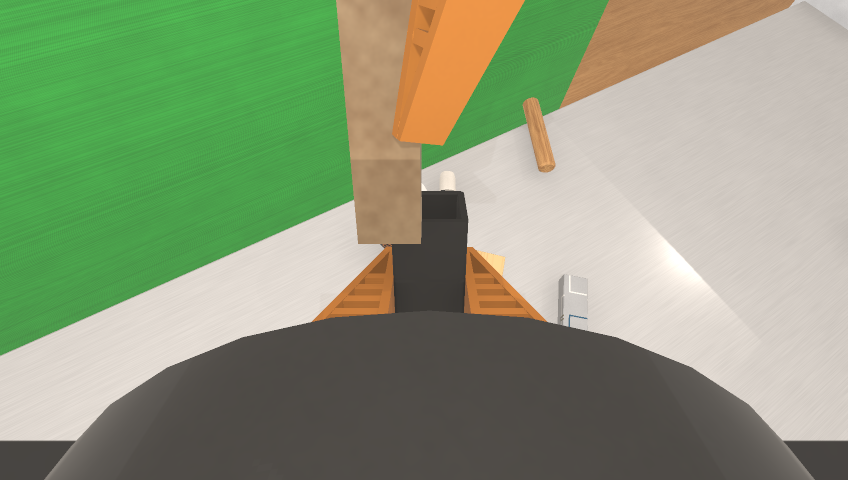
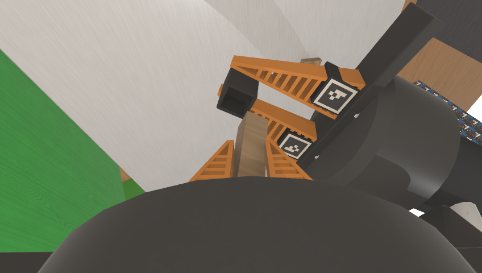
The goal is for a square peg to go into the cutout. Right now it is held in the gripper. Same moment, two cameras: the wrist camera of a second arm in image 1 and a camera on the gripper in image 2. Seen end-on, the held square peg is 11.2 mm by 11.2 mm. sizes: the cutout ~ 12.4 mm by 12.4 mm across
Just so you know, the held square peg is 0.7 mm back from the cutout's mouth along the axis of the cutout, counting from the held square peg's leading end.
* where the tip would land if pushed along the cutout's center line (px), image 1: (391, 232)
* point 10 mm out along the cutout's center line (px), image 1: (429, 160)
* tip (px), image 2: (252, 123)
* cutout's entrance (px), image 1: (429, 205)
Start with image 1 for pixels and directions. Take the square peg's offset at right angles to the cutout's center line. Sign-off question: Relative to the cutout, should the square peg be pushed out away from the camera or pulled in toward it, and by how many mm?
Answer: Out away from the camera, 12 mm
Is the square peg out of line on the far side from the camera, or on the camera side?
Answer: On the camera side, 12 mm.
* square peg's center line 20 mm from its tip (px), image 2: (249, 150)
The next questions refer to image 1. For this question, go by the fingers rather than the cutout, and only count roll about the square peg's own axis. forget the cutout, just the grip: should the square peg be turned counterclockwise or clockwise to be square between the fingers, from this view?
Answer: counterclockwise
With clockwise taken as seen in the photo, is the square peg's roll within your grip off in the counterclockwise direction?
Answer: No
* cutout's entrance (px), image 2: (236, 102)
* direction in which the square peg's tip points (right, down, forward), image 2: [0.10, -0.66, 0.75]
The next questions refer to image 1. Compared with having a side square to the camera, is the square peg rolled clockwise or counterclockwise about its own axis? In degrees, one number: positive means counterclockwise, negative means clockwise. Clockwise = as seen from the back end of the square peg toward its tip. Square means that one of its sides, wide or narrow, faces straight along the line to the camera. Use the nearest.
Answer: -5
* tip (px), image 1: (391, 229)
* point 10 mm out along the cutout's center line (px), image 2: (233, 114)
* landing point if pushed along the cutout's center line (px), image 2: (252, 122)
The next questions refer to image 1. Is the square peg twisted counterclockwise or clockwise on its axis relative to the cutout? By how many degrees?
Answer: 0 deg
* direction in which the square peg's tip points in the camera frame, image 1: [0.00, 0.87, 0.49]
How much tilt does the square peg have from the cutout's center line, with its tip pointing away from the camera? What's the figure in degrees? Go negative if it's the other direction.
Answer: 0
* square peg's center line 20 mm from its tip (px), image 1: (386, 123)
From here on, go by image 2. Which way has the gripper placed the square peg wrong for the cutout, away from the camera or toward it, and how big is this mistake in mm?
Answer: Away from the camera, 10 mm.
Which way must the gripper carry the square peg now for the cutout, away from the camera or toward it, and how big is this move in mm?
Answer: Toward the camera, 10 mm.
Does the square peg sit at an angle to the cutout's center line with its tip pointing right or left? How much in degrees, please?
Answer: 0 deg
